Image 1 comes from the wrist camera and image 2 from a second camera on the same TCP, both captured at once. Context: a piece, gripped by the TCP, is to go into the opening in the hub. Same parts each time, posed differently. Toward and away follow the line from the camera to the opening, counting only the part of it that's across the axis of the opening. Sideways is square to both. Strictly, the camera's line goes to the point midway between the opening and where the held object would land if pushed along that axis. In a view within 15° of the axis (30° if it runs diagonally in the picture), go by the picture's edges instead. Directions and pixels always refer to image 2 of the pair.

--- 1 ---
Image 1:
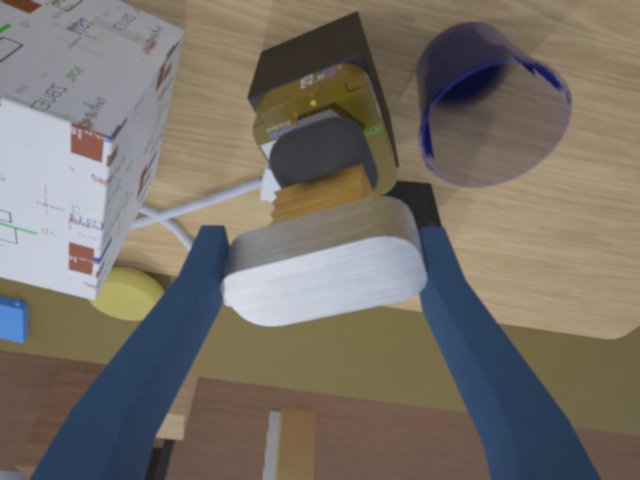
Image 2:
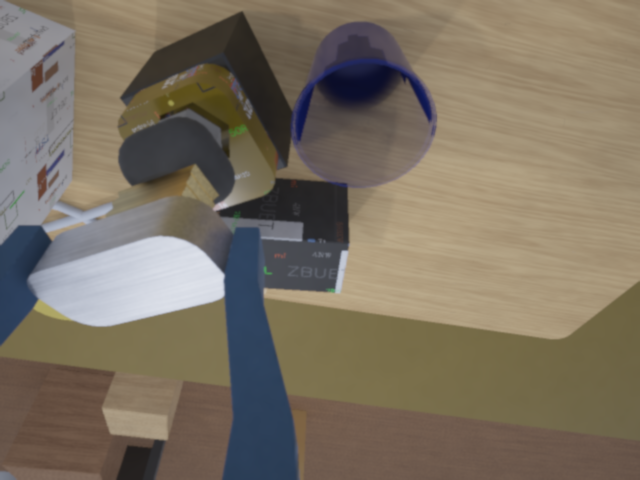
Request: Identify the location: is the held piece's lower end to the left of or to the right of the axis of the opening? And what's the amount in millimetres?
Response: 1.2 mm left
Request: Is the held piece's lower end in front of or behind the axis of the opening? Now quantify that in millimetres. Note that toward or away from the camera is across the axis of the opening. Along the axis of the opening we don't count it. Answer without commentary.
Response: 0.8 mm behind
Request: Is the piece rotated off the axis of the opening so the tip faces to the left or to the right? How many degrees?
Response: 0.0°
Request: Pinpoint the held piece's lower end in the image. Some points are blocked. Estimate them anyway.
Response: (192, 138)
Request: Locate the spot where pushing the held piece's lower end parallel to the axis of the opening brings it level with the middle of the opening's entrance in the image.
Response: (192, 137)
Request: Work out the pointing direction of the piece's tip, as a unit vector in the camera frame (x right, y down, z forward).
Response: [0.02, -0.72, 0.69]
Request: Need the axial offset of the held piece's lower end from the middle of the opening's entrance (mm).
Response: 0.6

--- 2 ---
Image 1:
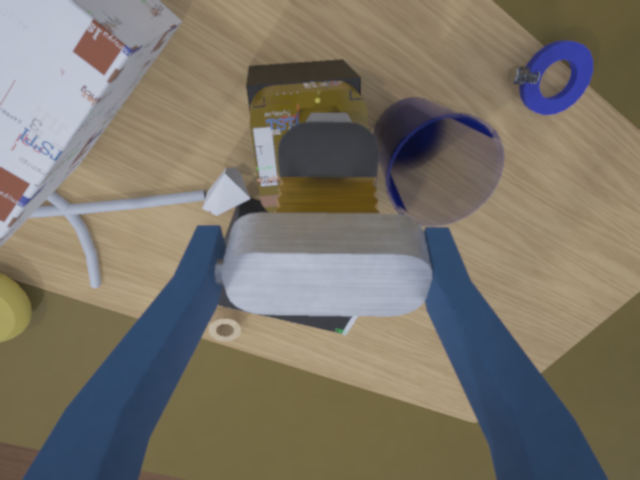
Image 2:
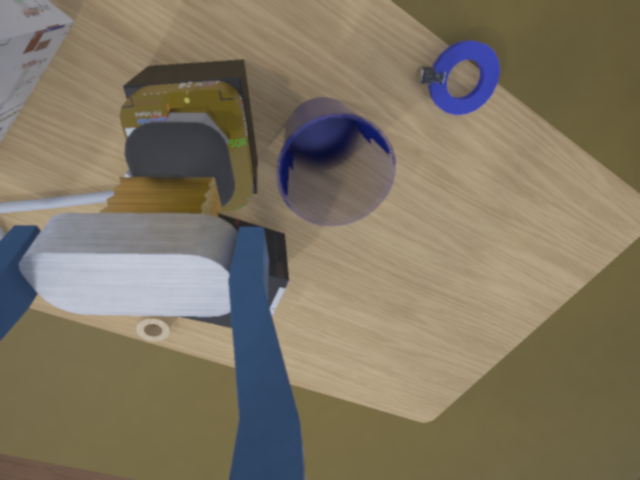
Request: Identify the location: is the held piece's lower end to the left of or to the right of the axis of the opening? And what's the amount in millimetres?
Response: 0.1 mm right
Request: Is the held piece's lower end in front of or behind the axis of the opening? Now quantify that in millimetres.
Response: 4.8 mm in front
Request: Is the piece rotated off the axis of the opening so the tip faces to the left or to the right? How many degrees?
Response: 0.6° right
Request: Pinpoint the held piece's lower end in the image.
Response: (195, 138)
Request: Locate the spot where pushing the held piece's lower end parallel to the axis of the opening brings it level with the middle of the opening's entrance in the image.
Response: (199, 129)
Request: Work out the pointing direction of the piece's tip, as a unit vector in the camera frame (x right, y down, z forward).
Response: [0.02, -0.72, 0.69]
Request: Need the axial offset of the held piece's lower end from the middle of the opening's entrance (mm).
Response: 12.5

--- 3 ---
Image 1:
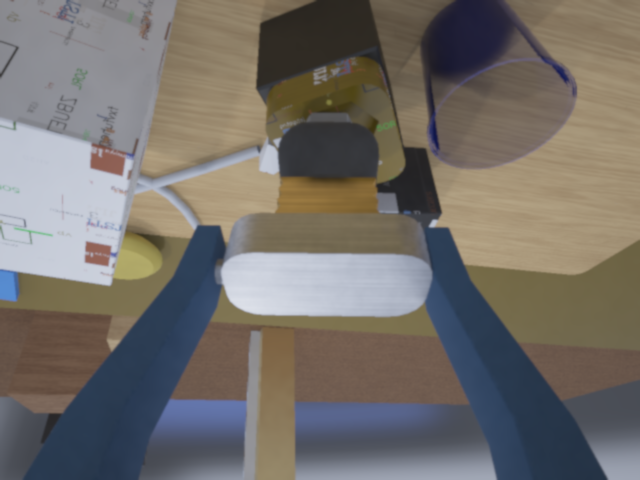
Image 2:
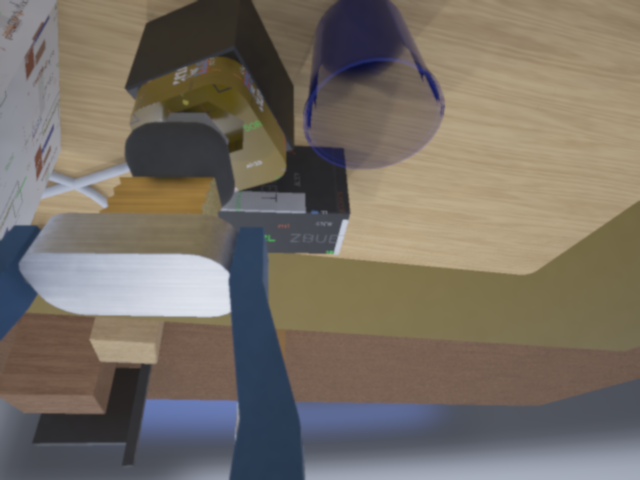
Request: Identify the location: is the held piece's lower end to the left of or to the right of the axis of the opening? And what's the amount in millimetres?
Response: 5.1 mm left
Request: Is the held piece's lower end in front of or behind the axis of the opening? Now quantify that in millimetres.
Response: 2.4 mm behind
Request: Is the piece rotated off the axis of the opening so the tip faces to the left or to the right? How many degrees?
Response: 7.4° right
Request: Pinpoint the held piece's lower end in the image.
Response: (195, 138)
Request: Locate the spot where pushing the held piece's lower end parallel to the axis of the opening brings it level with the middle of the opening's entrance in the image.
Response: (196, 133)
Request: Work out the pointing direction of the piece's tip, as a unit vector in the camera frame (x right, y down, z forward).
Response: [0.02, -0.72, 0.69]
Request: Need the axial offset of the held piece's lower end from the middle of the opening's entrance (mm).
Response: 2.8

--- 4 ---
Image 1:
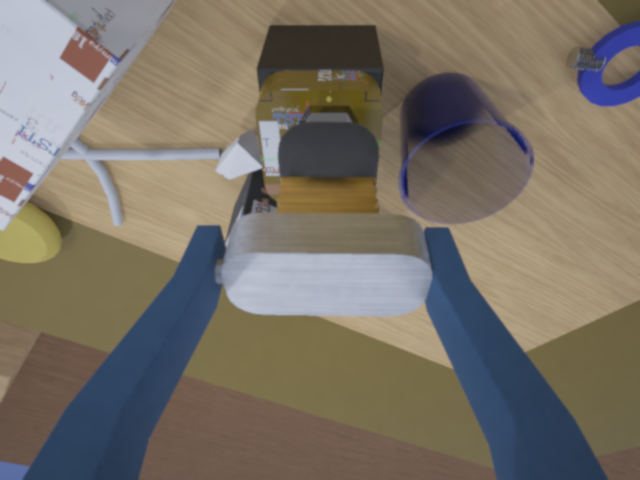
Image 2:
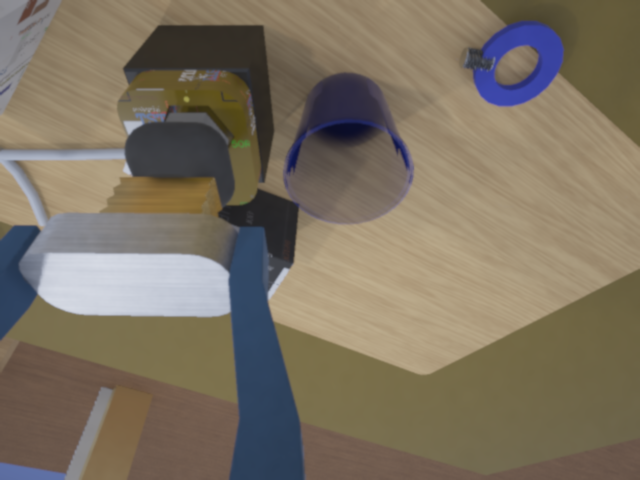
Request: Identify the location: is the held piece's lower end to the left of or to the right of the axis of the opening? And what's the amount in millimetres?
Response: 0.0 mm
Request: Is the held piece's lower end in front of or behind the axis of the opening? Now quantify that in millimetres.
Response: 0.0 mm
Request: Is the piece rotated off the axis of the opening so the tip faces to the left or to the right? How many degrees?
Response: 0.0°
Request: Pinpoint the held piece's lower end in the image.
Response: (195, 138)
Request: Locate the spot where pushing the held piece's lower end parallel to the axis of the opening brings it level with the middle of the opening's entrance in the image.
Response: (196, 136)
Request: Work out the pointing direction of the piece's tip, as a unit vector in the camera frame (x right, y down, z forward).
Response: [0.02, -0.72, 0.69]
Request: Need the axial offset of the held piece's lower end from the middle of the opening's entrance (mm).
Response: 1.6

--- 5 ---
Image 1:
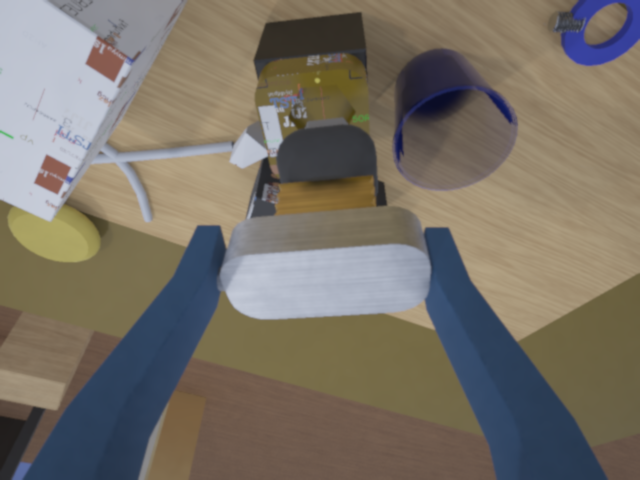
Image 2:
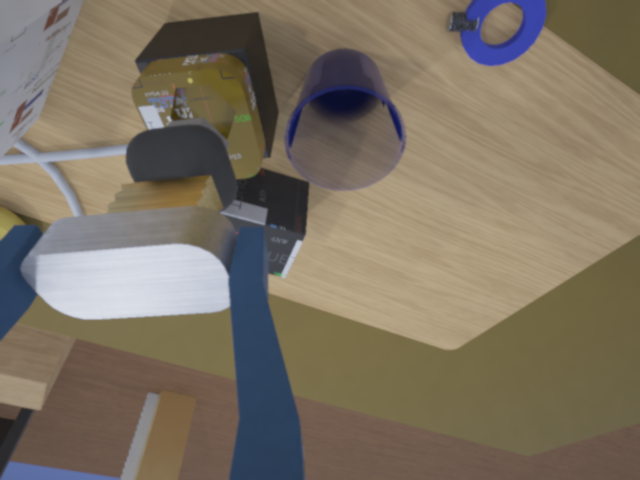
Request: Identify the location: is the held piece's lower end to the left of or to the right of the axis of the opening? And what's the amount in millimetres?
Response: 2.9 mm right
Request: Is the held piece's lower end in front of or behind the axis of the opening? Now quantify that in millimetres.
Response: 2.4 mm in front
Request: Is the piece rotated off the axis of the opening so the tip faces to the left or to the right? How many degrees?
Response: 1.8° right
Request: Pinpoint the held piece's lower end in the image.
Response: (197, 144)
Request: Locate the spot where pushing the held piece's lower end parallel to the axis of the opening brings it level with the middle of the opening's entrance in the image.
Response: (210, 113)
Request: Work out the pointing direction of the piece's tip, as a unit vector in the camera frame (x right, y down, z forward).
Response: [0.03, -0.69, 0.72]
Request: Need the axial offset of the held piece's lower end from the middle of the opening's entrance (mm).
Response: 25.3

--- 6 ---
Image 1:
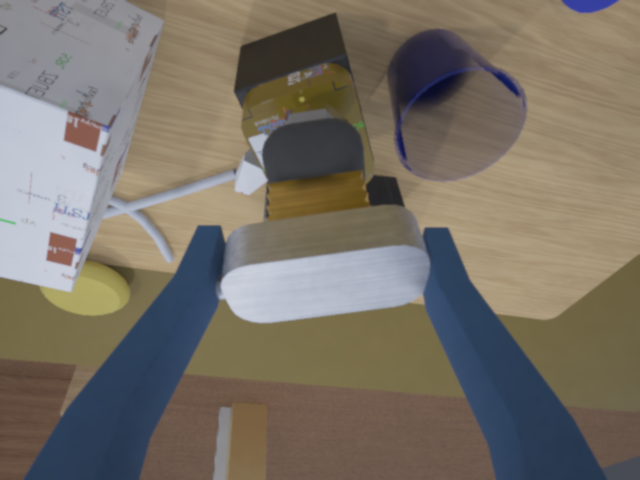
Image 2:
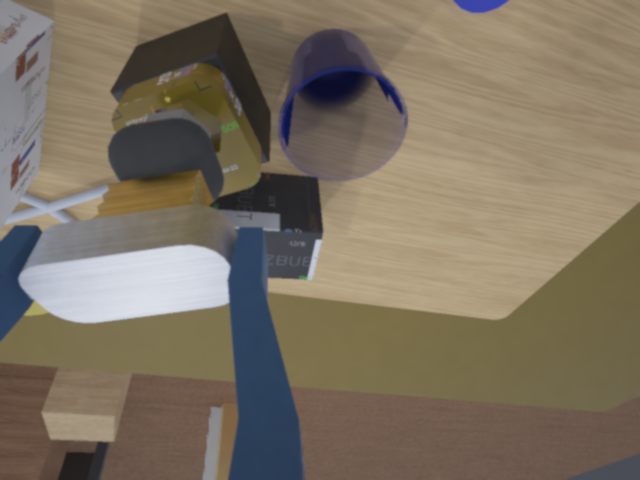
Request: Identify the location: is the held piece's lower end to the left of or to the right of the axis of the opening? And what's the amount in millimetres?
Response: 3.6 mm left
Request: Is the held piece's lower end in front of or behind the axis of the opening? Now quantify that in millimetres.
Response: 4.0 mm in front
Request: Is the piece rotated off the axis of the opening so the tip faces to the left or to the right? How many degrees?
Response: 0.0°
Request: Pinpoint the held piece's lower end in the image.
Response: (178, 136)
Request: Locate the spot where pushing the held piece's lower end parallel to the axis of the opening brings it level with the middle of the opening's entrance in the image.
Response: (182, 121)
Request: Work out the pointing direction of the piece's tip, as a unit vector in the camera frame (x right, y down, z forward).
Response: [-0.07, -0.73, 0.68]
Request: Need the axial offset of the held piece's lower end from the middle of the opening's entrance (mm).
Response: 11.1
